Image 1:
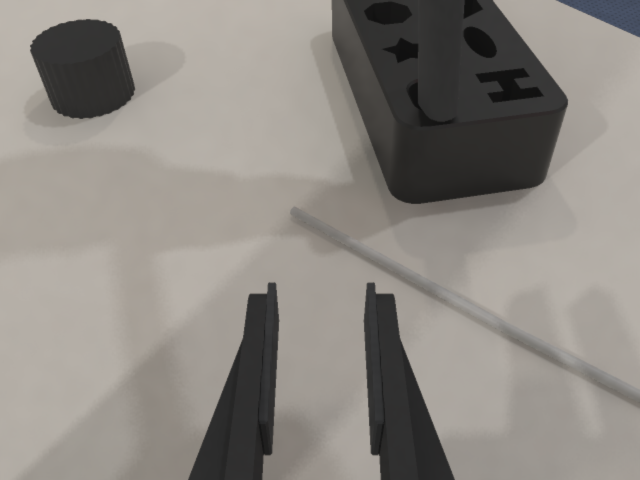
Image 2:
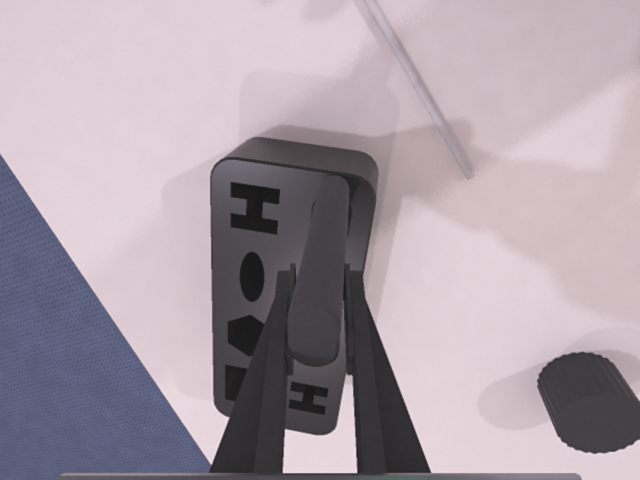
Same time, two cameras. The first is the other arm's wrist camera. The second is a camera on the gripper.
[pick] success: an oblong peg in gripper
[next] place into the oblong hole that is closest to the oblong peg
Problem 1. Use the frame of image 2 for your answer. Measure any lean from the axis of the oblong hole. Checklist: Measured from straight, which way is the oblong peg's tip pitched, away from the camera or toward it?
The tip is pitched 2° toward the camera.

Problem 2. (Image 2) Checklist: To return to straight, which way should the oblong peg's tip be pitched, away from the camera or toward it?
The tip should be pitched 2° away from the camera.

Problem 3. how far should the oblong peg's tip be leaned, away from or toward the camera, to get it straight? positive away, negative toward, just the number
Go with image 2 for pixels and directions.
+2°

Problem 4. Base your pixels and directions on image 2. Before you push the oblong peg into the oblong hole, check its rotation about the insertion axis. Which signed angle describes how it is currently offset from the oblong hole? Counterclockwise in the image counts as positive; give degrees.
+6°

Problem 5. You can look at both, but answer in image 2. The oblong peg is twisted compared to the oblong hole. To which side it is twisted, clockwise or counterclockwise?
Counterclockwise

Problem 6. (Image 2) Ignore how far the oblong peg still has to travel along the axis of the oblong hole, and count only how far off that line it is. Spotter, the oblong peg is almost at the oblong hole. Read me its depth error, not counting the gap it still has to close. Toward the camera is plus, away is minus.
+11 mm

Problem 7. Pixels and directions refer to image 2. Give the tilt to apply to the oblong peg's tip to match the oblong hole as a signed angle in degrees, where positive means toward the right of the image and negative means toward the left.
+4°

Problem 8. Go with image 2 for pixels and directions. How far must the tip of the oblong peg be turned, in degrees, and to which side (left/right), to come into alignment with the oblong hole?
4 degrees, right
